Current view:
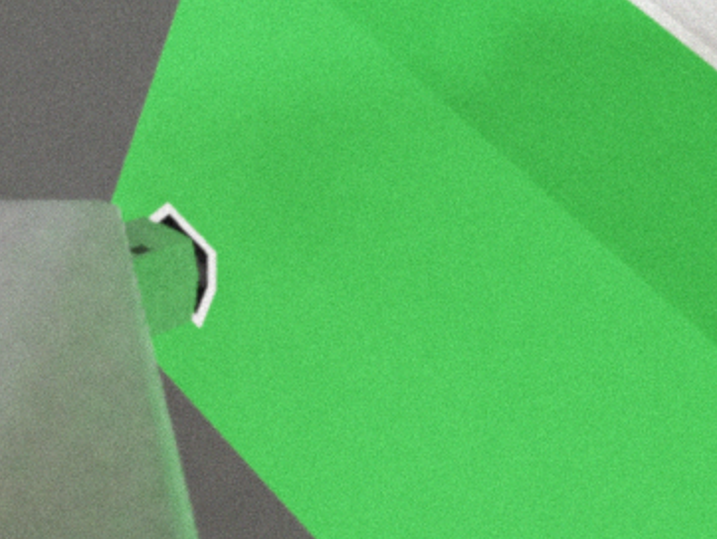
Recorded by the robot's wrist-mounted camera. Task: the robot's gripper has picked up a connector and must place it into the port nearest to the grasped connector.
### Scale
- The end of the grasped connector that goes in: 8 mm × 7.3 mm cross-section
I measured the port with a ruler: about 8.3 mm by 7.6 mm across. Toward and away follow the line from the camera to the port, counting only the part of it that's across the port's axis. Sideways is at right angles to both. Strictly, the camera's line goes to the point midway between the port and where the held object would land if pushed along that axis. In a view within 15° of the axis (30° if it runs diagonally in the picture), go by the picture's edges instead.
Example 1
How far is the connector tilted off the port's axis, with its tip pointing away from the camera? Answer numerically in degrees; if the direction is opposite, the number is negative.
+8
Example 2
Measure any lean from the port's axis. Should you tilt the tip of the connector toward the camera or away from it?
toward
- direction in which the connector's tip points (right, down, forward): [0.72, -0.13, 0.69]
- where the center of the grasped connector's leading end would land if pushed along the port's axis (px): (246, 224)
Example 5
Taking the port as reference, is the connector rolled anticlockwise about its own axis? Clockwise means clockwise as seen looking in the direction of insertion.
yes
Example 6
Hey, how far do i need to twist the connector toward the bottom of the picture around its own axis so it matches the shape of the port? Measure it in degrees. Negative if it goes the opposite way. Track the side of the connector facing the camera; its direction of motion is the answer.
+21
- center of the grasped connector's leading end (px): (165, 264)
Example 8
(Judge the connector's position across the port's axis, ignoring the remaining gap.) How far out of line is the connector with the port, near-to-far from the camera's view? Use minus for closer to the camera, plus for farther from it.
-12 mm
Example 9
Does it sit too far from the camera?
No.
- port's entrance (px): (179, 259)
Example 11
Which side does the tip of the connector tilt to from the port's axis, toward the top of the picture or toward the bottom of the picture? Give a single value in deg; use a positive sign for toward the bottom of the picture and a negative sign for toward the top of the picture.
+4
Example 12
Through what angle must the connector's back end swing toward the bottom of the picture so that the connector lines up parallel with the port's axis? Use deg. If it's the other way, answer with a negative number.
+4
